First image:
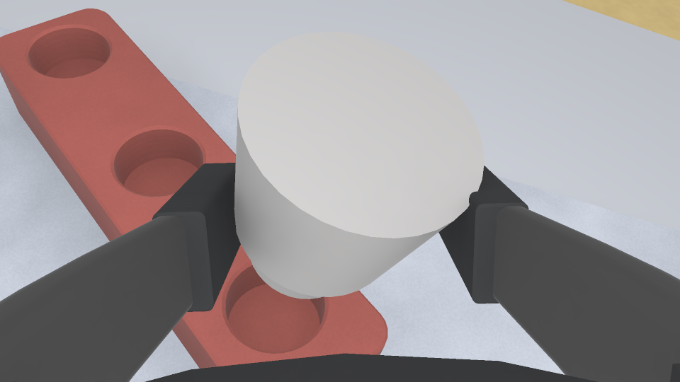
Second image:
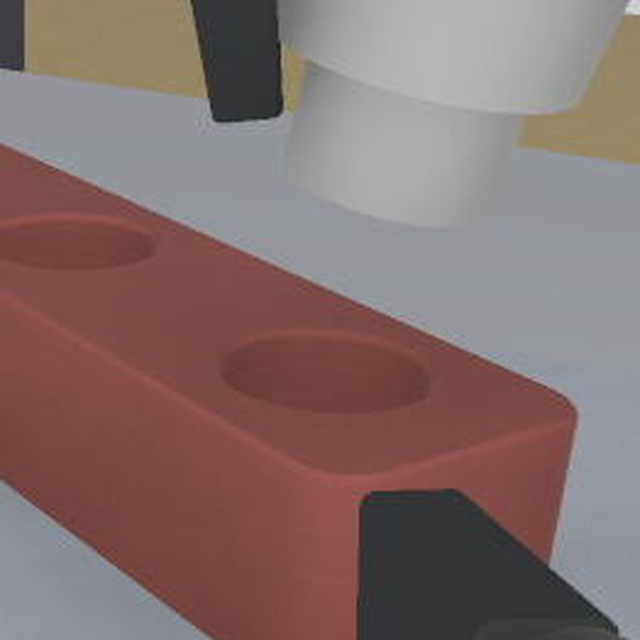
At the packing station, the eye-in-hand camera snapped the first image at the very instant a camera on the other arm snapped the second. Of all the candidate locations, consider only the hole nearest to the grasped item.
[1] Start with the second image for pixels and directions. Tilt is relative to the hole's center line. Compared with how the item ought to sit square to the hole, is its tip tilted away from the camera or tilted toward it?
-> Away from the camera
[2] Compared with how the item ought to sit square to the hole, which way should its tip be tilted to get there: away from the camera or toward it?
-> Toward it
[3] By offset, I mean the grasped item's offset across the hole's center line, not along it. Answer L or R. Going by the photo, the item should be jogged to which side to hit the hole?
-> L
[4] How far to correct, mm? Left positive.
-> 5.3 mm
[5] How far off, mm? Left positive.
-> -5.3 mm
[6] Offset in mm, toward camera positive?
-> -3.7 mm
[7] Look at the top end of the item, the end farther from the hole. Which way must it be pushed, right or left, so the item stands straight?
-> Left
